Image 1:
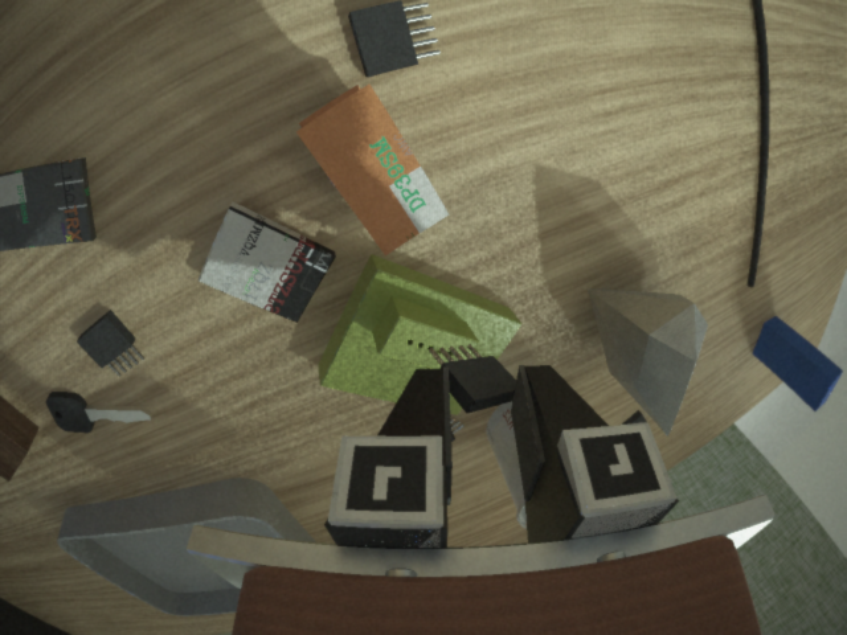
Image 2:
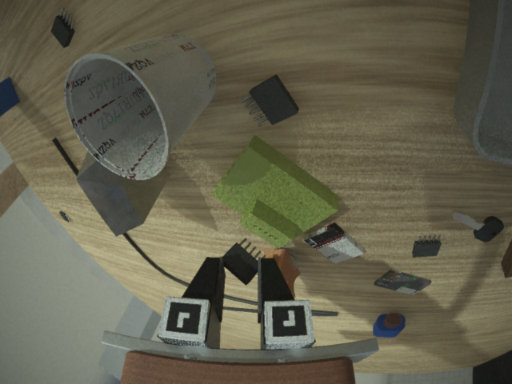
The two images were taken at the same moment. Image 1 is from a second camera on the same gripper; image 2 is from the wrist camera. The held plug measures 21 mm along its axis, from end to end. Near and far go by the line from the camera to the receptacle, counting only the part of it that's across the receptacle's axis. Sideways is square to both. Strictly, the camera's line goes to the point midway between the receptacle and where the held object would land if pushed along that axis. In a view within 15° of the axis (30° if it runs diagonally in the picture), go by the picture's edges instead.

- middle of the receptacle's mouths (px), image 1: (430, 348)
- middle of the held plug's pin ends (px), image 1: (450, 347)
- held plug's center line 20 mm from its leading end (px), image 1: (495, 399)
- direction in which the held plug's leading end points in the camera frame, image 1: [-0.52, -0.59, 0.62]
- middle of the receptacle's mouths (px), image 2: (265, 232)
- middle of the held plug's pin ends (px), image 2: (255, 247)
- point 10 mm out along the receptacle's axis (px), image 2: (261, 247)
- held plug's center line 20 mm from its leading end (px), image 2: (234, 271)
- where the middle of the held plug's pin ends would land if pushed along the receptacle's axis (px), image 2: (259, 236)
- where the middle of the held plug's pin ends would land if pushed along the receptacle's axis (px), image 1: (442, 332)
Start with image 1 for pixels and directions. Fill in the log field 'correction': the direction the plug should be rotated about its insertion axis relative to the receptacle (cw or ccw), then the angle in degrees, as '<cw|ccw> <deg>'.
cw 9
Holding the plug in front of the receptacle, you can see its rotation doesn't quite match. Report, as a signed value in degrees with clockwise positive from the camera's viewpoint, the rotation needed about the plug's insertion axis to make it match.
+9 degrees
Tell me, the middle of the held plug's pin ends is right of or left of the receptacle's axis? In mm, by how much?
right, 5.2 mm
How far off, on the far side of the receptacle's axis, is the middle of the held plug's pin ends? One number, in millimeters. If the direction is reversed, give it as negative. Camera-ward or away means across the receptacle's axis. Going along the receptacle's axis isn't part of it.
-3.4
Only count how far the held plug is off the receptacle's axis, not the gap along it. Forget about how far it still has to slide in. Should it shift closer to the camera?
No
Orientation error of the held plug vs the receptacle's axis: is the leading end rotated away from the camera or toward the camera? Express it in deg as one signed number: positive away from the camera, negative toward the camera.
-15
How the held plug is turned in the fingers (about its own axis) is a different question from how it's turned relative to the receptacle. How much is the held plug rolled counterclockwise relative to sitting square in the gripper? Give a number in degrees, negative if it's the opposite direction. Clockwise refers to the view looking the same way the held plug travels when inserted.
-27
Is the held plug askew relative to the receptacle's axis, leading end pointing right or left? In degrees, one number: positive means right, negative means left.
-11
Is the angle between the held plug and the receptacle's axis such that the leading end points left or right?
left
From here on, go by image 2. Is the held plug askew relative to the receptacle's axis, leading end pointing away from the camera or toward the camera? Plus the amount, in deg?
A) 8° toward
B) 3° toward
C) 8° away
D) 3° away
C
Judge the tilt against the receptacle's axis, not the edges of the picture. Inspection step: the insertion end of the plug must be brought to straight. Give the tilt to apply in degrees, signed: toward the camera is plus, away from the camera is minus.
8°
